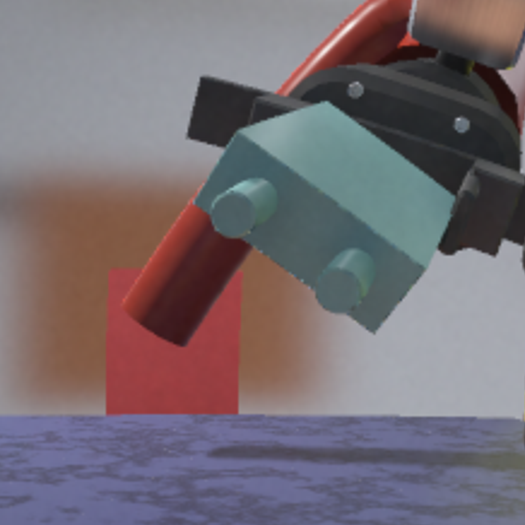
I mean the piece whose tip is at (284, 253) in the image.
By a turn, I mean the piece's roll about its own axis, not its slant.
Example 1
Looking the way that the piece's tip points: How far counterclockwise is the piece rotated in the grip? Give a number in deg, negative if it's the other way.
19

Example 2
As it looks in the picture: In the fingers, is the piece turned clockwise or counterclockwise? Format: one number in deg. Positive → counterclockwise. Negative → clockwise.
-19

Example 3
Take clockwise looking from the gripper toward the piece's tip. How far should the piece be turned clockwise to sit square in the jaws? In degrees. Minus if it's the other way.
19

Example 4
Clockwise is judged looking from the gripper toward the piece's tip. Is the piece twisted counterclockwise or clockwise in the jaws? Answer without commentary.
Counterclockwise
